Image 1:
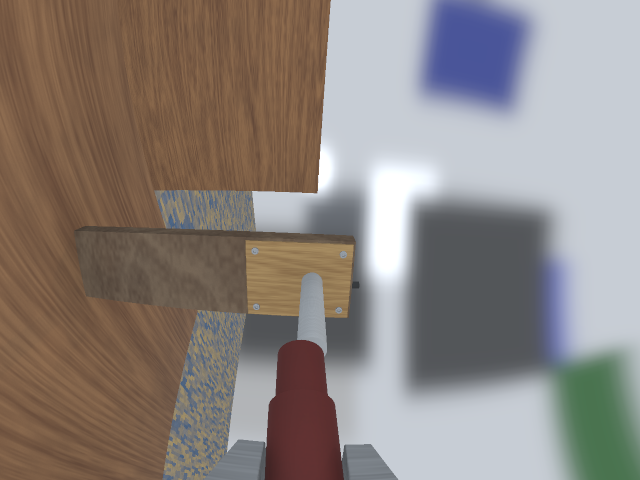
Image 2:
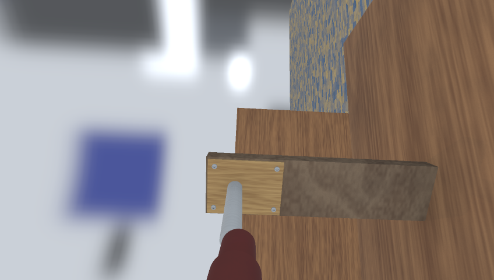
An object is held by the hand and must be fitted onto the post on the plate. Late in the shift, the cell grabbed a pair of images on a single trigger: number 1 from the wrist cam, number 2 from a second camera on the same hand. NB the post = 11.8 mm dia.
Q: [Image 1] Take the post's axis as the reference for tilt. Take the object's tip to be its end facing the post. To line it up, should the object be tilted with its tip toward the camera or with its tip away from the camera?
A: Tilt it 9° with its tip away from the camera.

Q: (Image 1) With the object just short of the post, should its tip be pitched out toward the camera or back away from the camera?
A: Back away from the camera

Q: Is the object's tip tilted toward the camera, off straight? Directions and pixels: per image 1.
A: Yes.

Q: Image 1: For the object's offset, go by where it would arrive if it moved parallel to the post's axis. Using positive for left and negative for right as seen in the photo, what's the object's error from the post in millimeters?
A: +4.1 mm

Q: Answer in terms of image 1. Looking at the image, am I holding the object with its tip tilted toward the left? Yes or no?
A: Yes

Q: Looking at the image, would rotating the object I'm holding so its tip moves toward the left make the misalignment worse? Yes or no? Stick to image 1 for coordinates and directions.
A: Yes

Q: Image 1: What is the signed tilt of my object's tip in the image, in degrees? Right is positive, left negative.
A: -2°
